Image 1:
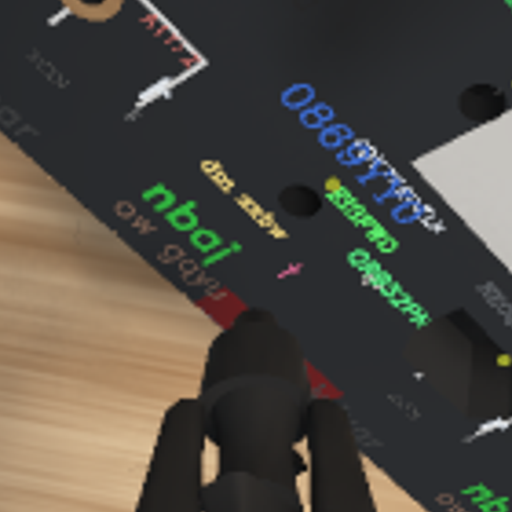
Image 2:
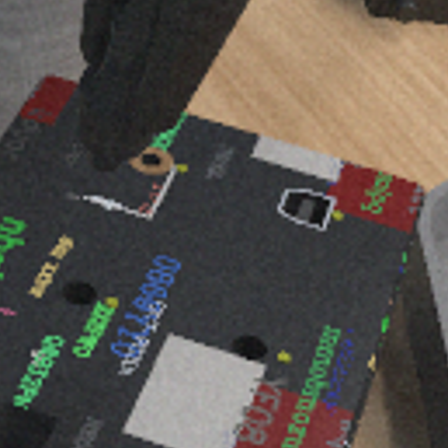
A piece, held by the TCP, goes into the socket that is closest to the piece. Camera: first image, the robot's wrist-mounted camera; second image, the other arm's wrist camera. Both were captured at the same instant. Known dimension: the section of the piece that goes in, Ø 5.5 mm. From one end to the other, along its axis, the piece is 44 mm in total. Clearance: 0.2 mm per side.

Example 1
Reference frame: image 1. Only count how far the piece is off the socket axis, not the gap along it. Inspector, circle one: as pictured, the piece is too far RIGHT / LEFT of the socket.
Left
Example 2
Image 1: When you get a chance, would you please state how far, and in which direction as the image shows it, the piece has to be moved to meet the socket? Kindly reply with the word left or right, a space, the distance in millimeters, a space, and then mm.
right 1.9 mm
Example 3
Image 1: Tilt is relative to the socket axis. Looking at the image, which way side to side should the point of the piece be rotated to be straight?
Right
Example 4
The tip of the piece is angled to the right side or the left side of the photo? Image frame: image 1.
It is angled to the left side.
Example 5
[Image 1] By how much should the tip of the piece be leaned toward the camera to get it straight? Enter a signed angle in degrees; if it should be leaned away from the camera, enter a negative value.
4°
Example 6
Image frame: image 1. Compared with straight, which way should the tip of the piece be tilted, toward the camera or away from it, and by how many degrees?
Toward the camera, 4°
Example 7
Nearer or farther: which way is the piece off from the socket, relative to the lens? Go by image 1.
Nearer
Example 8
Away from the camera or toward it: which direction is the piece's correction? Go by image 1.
Away from the camera.
